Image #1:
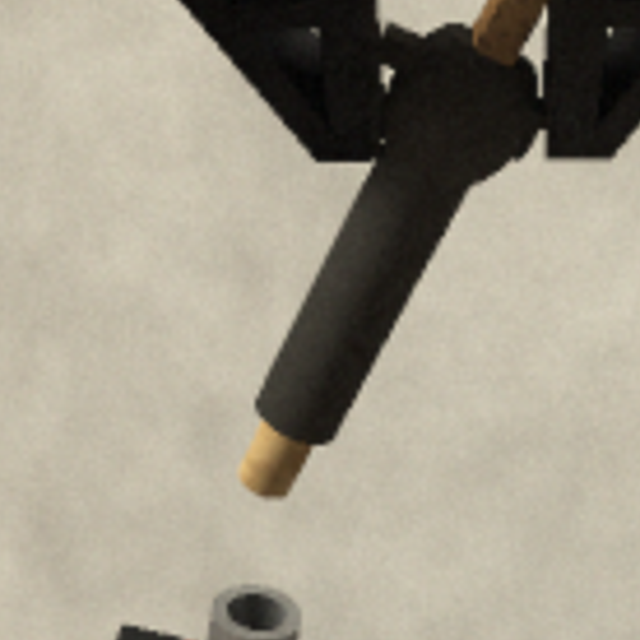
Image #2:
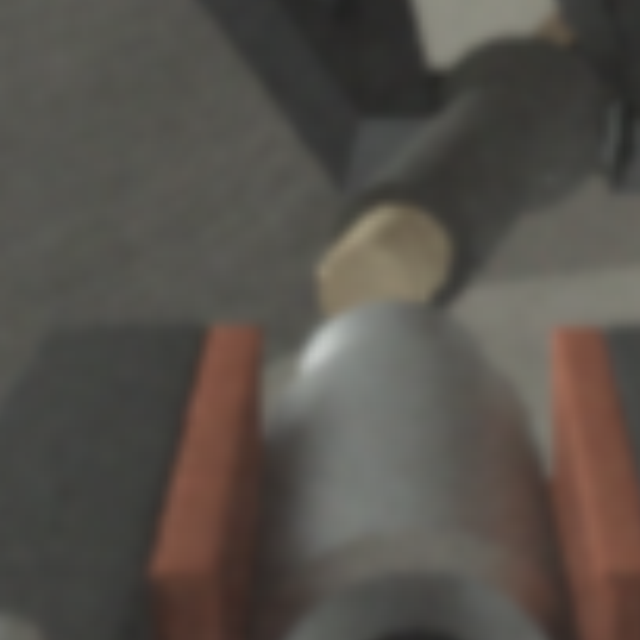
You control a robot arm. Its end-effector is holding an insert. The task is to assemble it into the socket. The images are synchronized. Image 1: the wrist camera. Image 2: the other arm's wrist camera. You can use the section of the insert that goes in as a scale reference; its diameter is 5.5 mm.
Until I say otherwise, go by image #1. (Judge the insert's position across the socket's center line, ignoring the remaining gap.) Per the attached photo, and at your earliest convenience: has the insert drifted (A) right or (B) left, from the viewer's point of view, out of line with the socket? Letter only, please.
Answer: B

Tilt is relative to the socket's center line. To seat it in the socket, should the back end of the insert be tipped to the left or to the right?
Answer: left

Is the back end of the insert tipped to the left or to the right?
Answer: right
